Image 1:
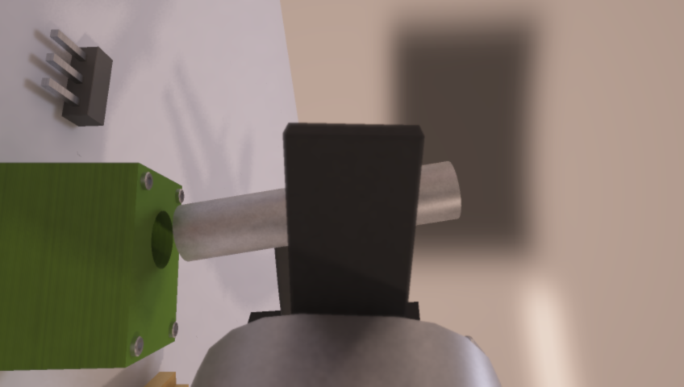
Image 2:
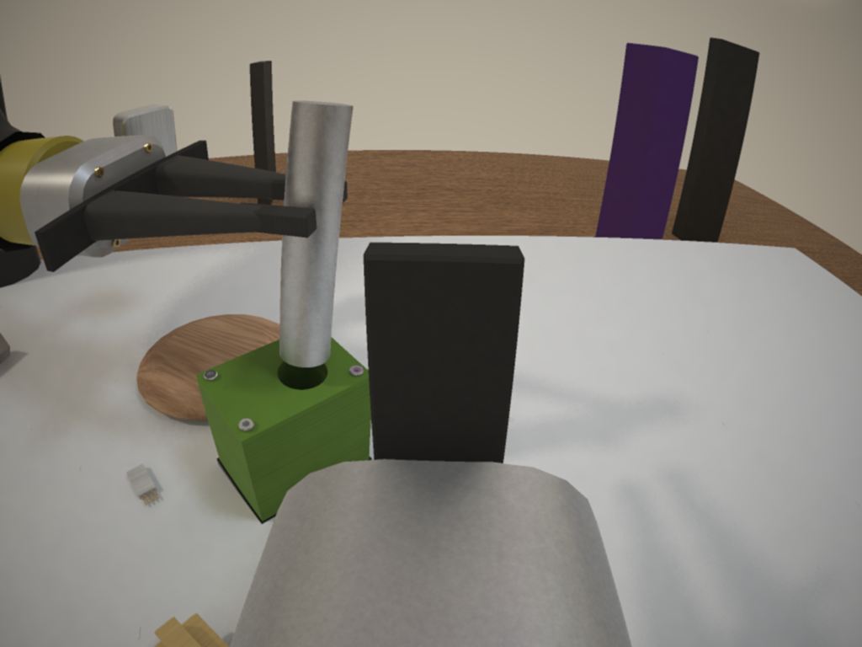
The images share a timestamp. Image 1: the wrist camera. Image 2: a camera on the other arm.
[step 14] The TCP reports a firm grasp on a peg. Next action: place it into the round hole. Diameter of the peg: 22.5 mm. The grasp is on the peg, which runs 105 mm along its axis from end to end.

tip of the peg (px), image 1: (185, 233)
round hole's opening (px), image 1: (162, 239)
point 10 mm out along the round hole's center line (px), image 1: (188, 239)
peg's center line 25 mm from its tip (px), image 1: (248, 222)
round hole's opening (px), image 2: (302, 371)
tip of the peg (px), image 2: (304, 353)
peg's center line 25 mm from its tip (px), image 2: (306, 301)
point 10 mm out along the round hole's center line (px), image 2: (301, 354)
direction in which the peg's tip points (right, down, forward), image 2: [-0.15, 0.88, 0.45]
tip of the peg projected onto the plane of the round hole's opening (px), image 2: (305, 368)
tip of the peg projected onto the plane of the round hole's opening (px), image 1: (162, 233)
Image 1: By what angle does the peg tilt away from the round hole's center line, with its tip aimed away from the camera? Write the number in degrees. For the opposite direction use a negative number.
5
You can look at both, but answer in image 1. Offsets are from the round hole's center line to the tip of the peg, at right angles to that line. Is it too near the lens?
Yes
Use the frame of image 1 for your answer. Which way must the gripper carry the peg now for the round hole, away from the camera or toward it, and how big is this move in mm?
Away from the camera, 0.9 mm.
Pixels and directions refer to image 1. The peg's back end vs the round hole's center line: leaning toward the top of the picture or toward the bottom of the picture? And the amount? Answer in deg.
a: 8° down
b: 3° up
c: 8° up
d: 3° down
c
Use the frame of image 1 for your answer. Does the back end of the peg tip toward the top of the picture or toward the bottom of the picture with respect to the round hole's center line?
up
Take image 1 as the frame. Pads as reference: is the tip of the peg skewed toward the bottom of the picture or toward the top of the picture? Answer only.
down
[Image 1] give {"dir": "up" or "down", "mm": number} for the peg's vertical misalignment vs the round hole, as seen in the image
{"dir": "up", "mm": 2.5}
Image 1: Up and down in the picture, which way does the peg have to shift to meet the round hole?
Down
